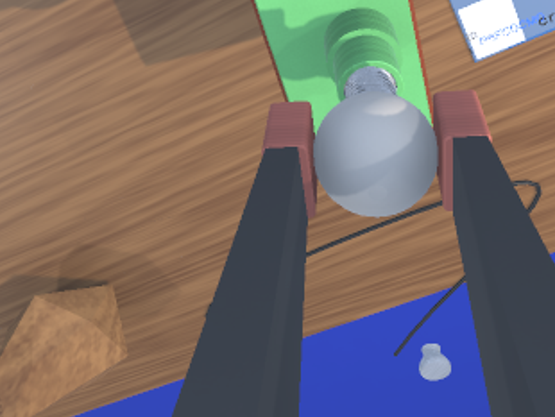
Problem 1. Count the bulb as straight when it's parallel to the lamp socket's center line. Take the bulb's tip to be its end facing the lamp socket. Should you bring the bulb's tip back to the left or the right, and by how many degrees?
The left, 4°
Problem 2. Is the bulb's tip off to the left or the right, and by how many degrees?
The right, 4°
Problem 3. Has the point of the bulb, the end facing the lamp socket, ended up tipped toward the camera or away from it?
Away from it
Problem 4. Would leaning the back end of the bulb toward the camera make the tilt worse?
Yes
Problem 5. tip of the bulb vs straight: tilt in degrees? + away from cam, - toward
+5°
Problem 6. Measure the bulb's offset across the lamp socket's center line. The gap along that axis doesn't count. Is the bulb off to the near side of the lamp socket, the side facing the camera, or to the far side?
near
